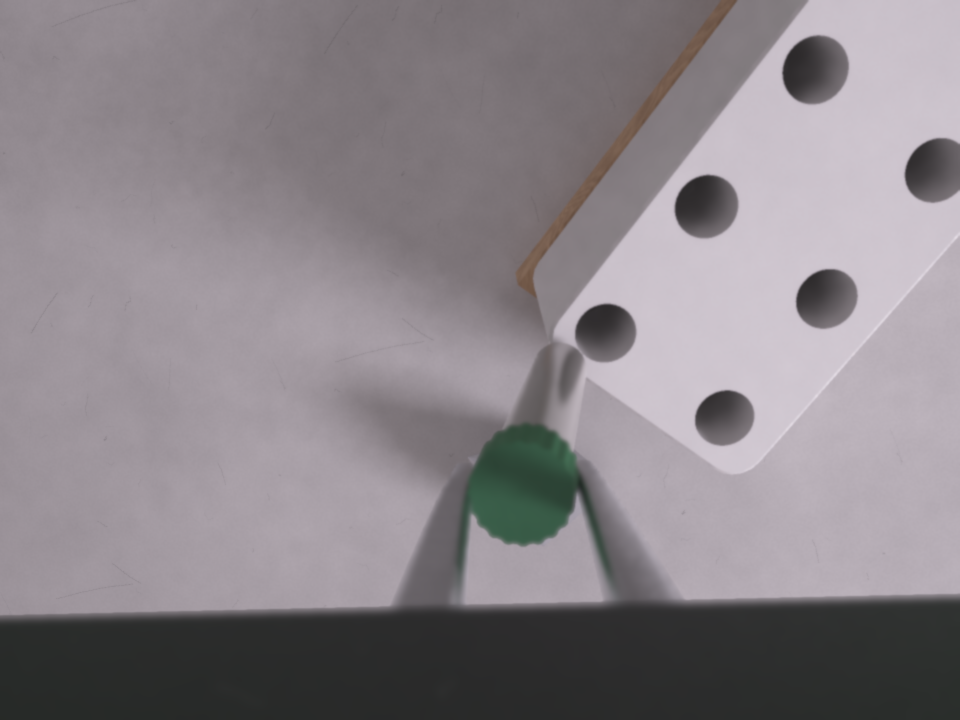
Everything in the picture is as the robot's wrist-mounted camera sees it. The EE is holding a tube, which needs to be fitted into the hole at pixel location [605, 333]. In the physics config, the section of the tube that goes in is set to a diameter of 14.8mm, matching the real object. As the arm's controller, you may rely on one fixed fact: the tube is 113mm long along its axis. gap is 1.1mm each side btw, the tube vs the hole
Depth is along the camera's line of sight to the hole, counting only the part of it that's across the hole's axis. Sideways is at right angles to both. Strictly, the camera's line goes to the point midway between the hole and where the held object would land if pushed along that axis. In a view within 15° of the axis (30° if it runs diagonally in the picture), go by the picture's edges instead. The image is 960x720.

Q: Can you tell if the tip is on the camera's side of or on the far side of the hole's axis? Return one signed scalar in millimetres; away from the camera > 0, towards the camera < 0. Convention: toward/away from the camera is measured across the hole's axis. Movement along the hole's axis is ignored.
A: +4.7

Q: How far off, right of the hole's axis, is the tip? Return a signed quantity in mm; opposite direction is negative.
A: -15.0

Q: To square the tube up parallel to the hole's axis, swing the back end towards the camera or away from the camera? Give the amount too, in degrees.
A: away, 11°

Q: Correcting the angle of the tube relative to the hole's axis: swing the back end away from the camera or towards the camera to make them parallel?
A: away

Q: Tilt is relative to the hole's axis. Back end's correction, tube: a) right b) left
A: a

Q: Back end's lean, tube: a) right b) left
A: b

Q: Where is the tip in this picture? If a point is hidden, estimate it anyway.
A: x=559, y=368

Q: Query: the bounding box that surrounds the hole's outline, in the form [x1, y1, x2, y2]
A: [574, 303, 636, 362]

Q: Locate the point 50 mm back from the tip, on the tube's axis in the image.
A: x=547, y=409

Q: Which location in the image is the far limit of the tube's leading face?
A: x=567, y=391

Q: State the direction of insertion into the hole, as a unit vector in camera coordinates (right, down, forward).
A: [-0.03, -0.33, 0.94]

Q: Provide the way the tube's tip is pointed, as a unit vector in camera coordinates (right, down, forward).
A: [0.12, -0.19, 0.97]

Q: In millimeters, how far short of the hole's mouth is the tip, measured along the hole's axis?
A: 1.5 mm

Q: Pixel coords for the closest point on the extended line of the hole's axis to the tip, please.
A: x=606, y=335

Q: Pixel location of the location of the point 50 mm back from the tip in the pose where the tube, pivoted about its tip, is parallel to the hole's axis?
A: x=579, y=440

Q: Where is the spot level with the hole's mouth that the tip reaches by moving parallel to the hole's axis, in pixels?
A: x=559, y=366

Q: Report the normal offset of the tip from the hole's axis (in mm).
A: 15.7 mm
